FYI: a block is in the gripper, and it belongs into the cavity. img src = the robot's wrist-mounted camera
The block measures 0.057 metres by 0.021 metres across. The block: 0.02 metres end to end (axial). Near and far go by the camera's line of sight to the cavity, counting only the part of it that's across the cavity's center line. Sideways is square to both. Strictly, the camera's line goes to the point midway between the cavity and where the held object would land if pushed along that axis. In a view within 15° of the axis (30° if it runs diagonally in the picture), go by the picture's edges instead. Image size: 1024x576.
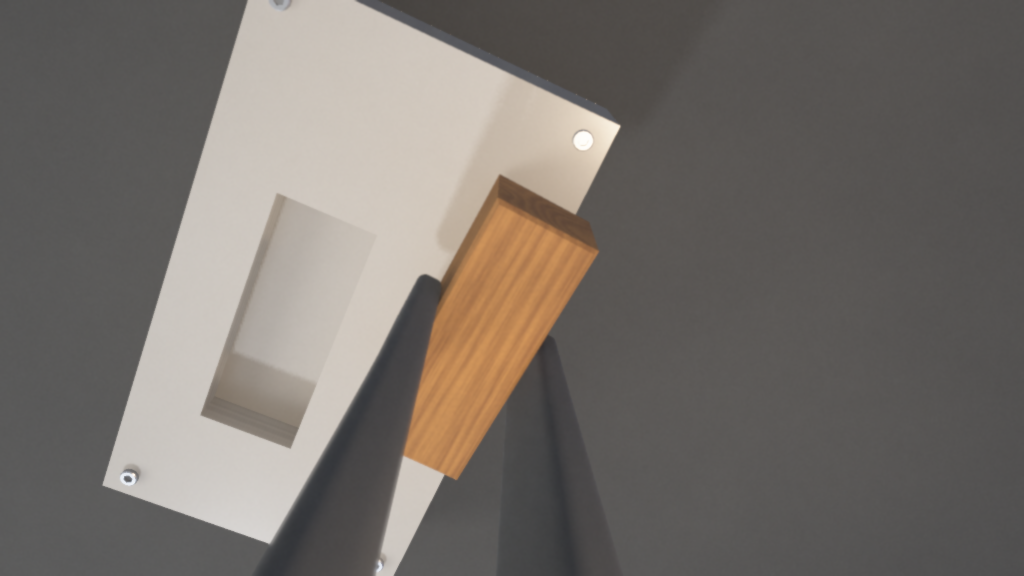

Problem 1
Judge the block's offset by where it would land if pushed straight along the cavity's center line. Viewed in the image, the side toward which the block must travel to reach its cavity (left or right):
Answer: Left
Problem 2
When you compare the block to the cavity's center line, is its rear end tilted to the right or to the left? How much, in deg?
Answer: 0°
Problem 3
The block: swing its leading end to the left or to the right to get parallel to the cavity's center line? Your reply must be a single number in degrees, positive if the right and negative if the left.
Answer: 0
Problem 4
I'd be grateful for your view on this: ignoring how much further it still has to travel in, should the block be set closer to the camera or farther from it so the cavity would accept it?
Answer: farther
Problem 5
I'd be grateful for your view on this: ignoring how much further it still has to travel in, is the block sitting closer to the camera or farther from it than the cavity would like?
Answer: closer
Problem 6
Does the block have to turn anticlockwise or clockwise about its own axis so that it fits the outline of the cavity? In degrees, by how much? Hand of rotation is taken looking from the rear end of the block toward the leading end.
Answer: Anticlockwise, 4°
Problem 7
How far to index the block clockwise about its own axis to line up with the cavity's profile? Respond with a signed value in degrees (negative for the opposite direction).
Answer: -4
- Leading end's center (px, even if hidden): (479, 309)
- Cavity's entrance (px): (284, 329)
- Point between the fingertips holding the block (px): (476, 329)
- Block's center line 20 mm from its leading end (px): (475, 350)
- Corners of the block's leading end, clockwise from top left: (501, 178), (583, 222), (461, 424), (385, 389)
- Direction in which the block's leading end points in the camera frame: [0.00, -0.37, 0.93]
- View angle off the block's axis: 23°
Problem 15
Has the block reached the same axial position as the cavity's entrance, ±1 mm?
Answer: Yes
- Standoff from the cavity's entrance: 0.2 mm
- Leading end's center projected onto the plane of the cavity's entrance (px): (480, 309)
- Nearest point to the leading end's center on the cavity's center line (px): (283, 330)
